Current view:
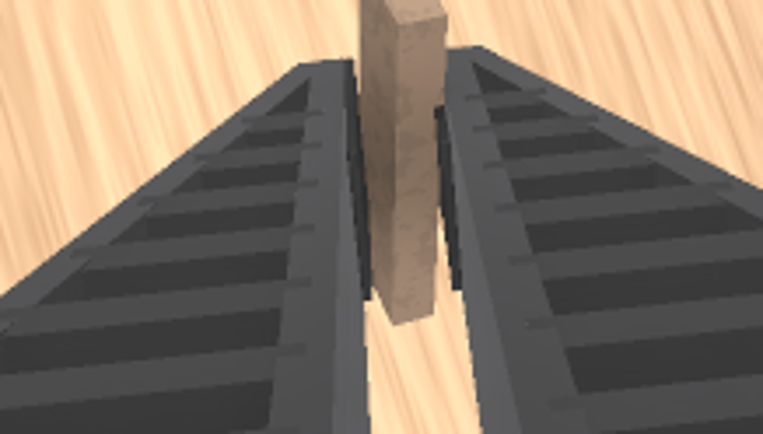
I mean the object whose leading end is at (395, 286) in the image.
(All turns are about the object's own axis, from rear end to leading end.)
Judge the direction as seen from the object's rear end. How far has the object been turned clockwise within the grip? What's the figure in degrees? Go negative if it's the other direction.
-16

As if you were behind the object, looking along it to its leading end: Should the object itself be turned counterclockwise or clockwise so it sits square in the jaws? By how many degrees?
Clockwise, 16 degrees
